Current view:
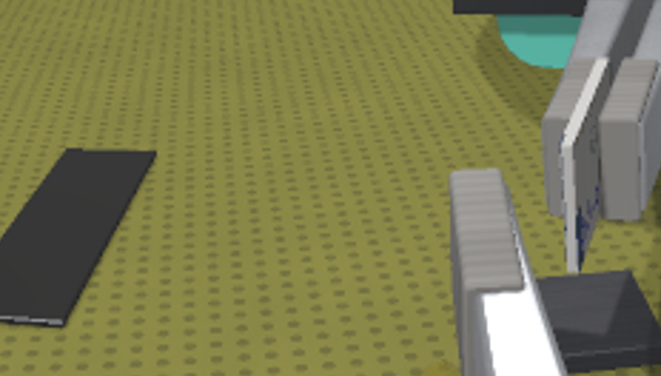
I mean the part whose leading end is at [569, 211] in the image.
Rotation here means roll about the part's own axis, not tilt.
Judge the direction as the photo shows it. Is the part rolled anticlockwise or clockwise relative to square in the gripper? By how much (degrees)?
0.0 deg
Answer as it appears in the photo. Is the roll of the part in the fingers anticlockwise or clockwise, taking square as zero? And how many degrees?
0.0 deg
